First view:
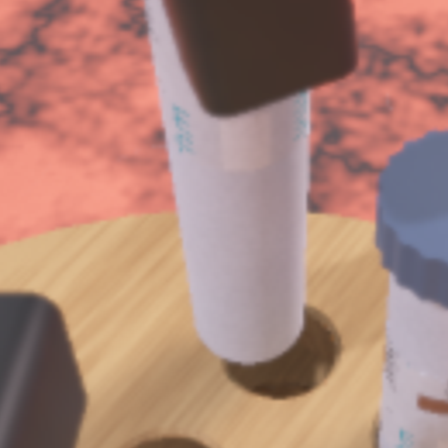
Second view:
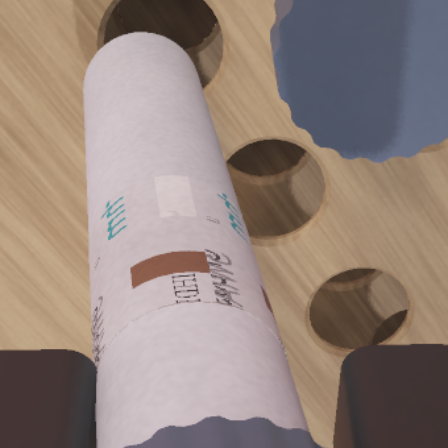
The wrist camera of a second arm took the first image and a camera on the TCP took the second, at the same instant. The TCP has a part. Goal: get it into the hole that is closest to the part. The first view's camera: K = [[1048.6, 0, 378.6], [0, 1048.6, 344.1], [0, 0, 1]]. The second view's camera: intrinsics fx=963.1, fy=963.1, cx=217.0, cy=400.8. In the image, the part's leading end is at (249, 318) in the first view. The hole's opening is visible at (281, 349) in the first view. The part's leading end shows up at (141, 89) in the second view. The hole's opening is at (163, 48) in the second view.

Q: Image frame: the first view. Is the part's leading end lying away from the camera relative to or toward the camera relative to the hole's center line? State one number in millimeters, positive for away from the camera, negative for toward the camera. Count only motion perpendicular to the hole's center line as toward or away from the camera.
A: 2
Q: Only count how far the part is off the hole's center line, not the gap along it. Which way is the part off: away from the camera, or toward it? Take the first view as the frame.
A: away
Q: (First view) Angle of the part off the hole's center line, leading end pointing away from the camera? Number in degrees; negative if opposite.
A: 6
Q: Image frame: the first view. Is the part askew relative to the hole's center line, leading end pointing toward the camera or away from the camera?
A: away
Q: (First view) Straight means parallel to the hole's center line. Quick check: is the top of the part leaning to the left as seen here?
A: No.
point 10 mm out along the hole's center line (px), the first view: (277, 309)
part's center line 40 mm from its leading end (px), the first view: (238, 143)
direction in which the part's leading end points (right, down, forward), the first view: [-0.08, 0.47, 0.88]
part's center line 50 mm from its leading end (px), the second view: (173, 274)
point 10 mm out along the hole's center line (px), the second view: (160, 73)
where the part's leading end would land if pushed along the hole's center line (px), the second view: (143, 74)
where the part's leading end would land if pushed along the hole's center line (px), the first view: (252, 341)
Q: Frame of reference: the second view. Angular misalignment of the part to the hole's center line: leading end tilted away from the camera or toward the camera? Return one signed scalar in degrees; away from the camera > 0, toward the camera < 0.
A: 1
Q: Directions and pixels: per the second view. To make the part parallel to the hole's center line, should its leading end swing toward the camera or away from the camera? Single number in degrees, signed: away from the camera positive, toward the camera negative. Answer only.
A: -1
